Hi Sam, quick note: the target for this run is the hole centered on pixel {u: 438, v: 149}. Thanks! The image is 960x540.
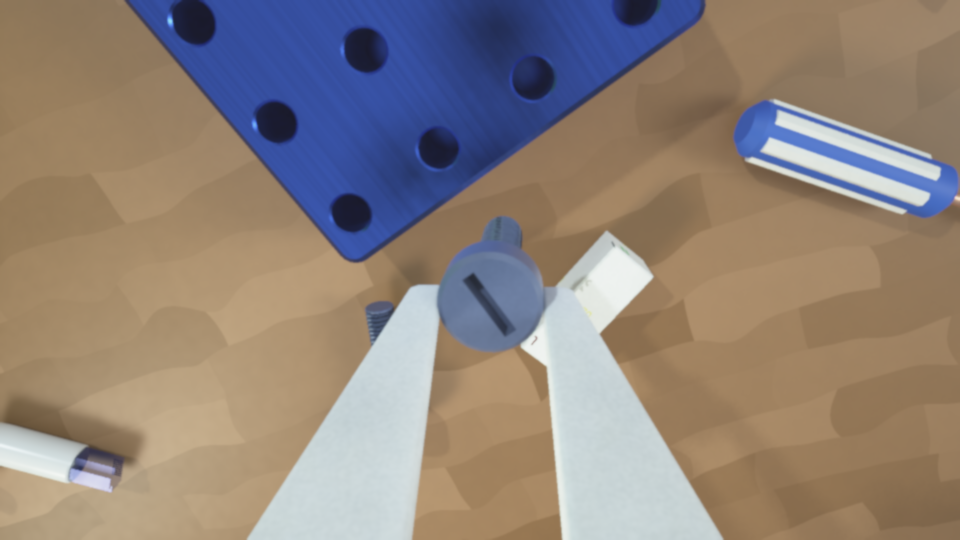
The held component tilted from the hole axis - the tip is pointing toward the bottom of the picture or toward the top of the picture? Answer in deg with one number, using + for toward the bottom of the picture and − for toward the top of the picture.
3
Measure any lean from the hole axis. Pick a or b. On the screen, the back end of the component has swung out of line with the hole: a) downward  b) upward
b
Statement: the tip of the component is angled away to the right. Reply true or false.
true
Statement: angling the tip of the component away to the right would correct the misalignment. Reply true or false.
false
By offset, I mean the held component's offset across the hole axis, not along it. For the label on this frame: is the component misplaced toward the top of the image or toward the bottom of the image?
Bottom
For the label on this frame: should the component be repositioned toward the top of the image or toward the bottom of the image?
Top
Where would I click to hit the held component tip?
(503, 234)
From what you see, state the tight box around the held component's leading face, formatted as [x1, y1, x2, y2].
[484, 215, 521, 252]
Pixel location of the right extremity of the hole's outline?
(458, 149)
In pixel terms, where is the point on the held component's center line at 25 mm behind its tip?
(497, 262)
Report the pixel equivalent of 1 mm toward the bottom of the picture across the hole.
3.7
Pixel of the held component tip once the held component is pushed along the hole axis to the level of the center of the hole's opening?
(502, 215)
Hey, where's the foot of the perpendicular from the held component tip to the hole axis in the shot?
(431, 161)
